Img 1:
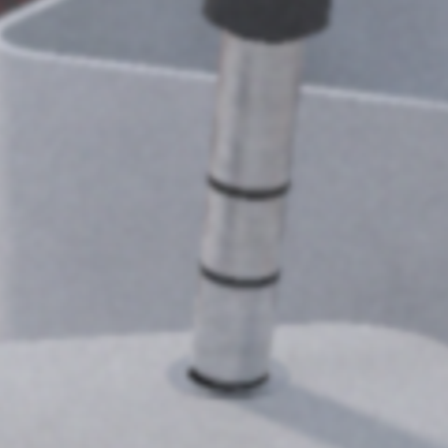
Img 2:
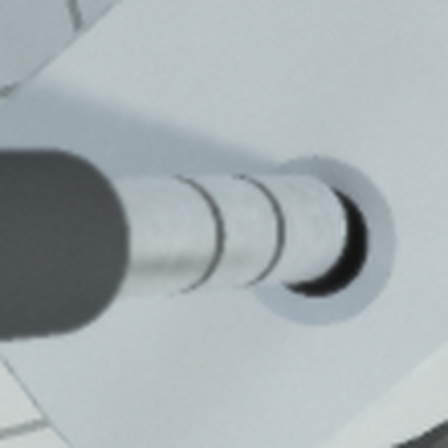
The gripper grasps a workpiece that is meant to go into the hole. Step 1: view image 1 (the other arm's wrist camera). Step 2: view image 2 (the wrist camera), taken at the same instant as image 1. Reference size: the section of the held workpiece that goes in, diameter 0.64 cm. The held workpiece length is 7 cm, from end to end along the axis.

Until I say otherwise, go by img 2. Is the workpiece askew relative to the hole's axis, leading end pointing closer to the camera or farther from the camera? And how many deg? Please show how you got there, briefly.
If it were straight, the workpiece would be seen about 20° from end-on
It's seen about 26° from end-on
Its back end leans 26 - 20 = 6° farther from the camera, so its leading end points closer to the camera
Final answer: Closer, 6°
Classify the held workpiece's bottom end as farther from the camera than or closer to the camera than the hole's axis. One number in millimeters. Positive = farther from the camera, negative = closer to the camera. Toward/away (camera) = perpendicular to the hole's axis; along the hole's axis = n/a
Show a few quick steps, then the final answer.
Img 2: leading end at (303,227), hole at (315,240)
Img 1: leading end at (229,373), hole at (228,374)
Let g be the gap along the axis, d the offset away from img 2's camera, and s the offset downward in img 2
s ≈ -0.9 mm
In img 2 it looks 0.6 mm out along the axis: 0.34 g + 0.94 d + 0.01 s = 0.6
In img 1 it looks 0.2 mm out along the axis: 0.92 g - 0.12 d + 0.38 s = 0.2
Solving: g = 0.6 mm, d = 0.4 mm
Final answer: 0.4
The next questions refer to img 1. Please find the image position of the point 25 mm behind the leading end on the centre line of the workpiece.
(259,80)
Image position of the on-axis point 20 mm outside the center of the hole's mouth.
(231,138)
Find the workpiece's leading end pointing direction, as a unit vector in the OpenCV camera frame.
[-0.06, 0.89, 0.46]
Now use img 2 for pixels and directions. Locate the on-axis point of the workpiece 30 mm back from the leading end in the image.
(47,242)
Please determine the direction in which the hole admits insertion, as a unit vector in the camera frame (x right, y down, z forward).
[0.26, -0.02, 0.97]
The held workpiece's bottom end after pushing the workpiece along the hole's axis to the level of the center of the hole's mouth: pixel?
(307,227)
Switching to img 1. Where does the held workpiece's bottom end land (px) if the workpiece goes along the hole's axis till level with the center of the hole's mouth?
(229,379)
